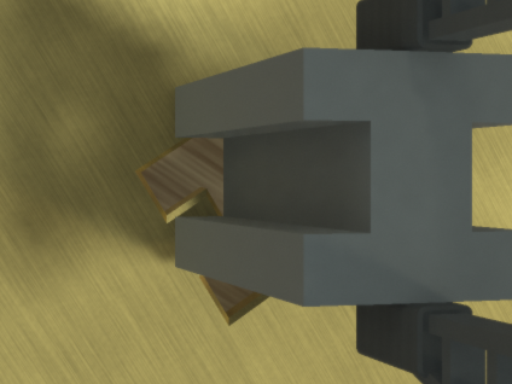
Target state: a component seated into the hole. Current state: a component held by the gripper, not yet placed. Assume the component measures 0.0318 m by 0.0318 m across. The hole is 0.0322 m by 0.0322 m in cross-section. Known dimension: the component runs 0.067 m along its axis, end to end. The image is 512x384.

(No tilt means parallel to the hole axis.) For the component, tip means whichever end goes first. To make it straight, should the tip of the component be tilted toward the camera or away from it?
The tip should be tilted 5.4° toward the camera.

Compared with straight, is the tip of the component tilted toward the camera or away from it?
The tip is tilted 5.4° away from the camera.

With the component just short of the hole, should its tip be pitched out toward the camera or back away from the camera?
Out toward the camera

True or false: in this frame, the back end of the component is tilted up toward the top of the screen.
True

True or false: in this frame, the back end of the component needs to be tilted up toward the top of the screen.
False

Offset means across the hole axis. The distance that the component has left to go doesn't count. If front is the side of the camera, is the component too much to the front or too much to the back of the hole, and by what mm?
Too much to the front, 2.0 mm.

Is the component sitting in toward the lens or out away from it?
in

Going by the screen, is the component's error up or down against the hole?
The error is up on the screen.

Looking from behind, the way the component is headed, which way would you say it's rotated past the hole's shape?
Clockwise.

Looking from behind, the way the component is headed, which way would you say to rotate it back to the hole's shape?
Counterclockwise.

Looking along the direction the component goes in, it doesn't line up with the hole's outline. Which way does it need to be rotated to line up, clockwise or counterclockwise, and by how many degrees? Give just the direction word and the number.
counterclockwise 32.8
